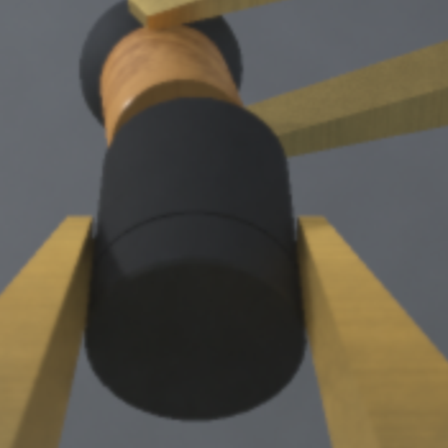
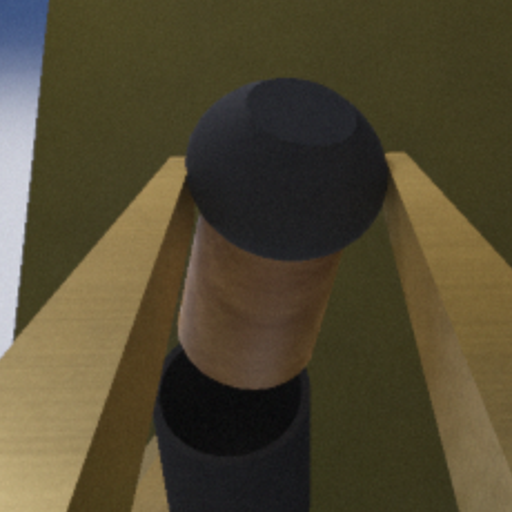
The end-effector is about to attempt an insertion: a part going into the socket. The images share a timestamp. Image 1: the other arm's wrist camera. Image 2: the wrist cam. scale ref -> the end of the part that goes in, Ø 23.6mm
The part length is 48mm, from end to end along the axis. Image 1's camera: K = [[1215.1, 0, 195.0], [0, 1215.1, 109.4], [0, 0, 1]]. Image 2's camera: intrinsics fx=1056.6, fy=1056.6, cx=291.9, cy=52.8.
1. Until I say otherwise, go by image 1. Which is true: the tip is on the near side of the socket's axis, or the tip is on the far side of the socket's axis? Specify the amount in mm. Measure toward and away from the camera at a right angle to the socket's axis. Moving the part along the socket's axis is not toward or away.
3.0 mm to the far side
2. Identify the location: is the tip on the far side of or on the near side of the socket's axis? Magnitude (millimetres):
3.0 mm to the far side
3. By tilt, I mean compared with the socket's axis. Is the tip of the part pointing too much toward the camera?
Yes
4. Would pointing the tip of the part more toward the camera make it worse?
Yes
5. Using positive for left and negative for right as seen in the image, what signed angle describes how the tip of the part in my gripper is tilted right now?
-6°
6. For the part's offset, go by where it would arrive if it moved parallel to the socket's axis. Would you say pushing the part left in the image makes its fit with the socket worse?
Yes
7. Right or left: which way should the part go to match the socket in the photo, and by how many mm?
Right, 2.3 mm
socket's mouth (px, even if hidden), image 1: (195, 175)
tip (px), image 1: (181, 144)
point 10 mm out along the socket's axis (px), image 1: (195, 138)
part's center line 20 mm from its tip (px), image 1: (169, 101)
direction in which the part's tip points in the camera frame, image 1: [0.11, 0.35, -0.93]
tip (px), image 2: (245, 335)
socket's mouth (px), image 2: (231, 390)
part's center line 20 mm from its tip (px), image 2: (266, 250)
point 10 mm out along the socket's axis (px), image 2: (228, 356)
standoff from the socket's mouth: 12.6 mm
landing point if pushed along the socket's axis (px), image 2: (248, 378)
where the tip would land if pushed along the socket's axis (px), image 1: (180, 190)
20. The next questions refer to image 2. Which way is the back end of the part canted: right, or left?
It's canted right.
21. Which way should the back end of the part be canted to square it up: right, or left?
It should be canted left.
